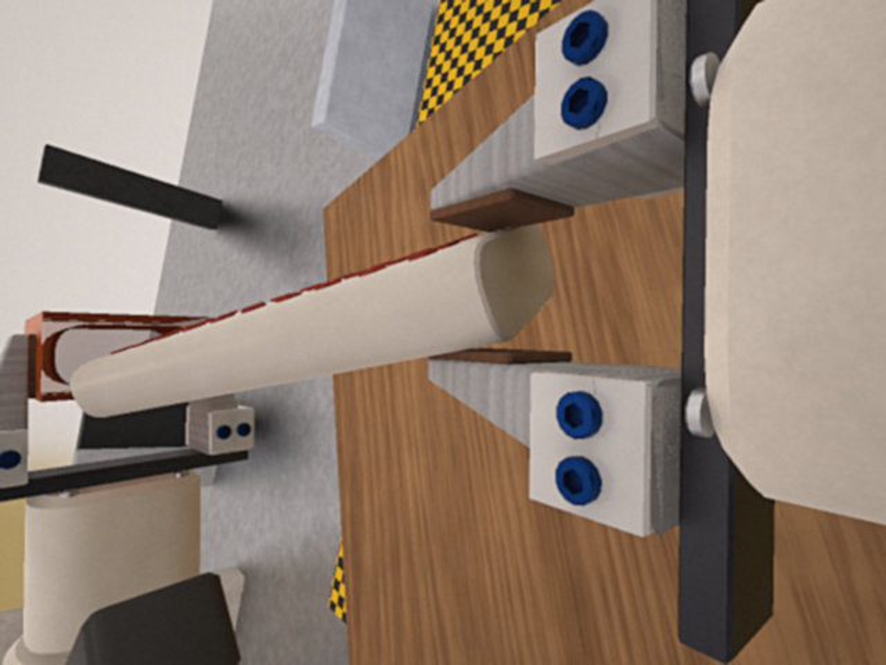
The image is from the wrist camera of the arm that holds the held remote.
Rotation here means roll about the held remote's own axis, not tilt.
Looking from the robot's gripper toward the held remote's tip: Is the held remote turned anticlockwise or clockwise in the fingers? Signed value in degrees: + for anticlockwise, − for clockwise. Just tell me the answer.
19.3

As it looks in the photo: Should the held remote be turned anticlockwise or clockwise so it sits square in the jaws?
Clockwise

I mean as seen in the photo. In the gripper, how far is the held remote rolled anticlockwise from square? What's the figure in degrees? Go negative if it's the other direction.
19.3

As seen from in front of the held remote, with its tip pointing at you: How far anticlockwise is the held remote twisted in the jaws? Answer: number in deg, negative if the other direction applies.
-19.3
